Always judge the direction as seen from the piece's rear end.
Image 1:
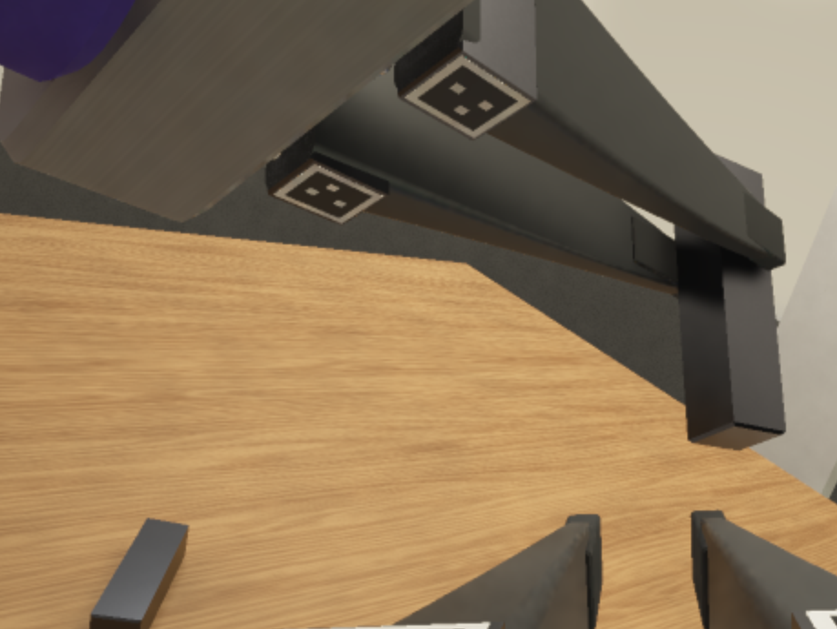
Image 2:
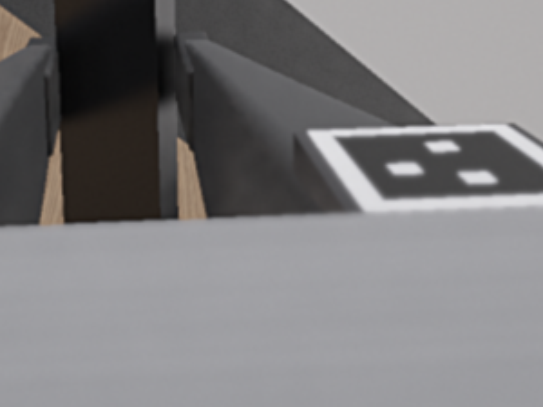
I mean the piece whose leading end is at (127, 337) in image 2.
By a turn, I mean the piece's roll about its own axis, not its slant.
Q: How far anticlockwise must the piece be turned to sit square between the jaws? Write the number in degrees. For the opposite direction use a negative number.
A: +14
